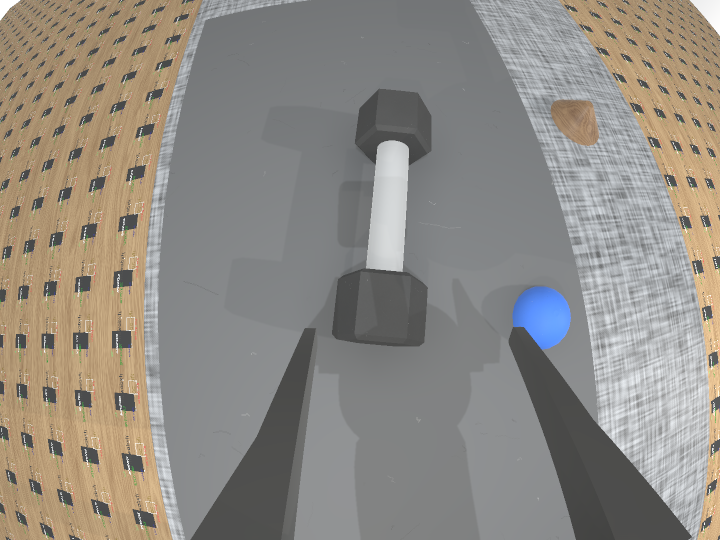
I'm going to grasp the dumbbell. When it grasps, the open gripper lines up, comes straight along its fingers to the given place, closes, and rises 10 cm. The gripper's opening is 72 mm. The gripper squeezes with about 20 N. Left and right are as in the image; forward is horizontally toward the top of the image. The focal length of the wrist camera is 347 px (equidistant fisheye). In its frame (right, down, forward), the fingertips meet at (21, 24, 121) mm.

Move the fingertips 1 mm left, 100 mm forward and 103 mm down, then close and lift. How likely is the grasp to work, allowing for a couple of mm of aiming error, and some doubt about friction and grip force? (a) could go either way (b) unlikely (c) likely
c

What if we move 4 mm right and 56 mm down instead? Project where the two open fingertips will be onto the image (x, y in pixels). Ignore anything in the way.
(338, 342) and (474, 341)

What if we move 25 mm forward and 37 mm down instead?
(327, 287) and (475, 288)

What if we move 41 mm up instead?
(296, 323) and (569, 320)

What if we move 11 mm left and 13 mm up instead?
(278, 331) and (497, 332)
